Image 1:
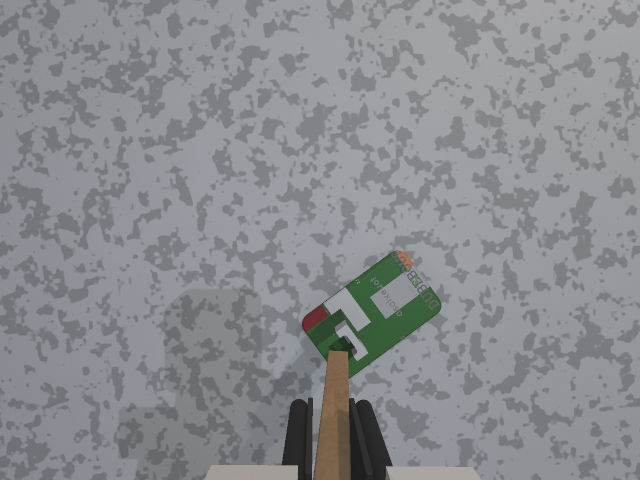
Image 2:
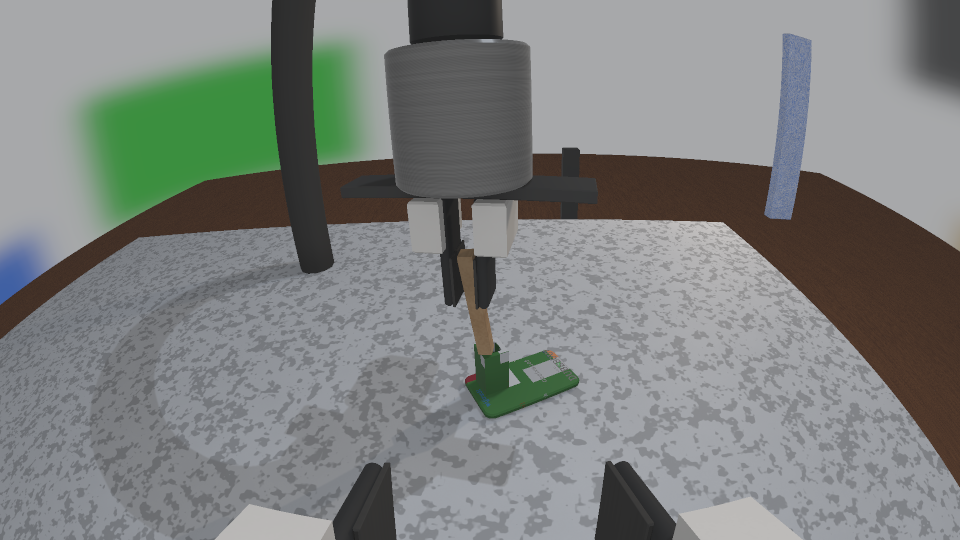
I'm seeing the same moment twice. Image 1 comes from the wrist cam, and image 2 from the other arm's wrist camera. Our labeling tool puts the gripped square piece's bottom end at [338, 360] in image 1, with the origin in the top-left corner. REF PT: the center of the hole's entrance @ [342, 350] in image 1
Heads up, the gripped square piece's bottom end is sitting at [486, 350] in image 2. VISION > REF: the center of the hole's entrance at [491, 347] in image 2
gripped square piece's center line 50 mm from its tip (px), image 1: [333, 456]
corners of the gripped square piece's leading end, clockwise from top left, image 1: [328, 350], [348, 351], [347, 370], [328, 369]
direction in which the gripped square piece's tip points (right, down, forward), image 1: [0.10, -0.09, 0.99]
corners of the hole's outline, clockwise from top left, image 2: [480, 345], [494, 341], [501, 349], [487, 354]
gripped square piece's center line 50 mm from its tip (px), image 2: [471, 279]
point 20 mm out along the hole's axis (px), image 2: [490, 320]
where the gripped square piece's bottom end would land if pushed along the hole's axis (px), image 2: [486, 351]
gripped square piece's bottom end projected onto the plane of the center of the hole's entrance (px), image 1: [337, 359]

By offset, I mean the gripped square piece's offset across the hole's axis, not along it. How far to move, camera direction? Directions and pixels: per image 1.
3.3 mm toward the camera.

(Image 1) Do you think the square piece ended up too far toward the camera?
No

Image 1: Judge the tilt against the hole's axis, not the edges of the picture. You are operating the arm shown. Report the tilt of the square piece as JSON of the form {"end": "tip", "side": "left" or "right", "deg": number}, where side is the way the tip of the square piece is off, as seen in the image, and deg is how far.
{"end": "tip", "side": "right", "deg": 6.9}

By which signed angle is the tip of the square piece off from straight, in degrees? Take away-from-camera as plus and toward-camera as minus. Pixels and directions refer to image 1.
-3.6°

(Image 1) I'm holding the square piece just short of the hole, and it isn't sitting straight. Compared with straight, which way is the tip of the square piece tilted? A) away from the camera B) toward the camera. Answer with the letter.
B

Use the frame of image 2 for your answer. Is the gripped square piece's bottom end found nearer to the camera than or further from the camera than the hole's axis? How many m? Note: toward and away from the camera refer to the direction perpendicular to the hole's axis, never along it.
nearer, 0.0033 m
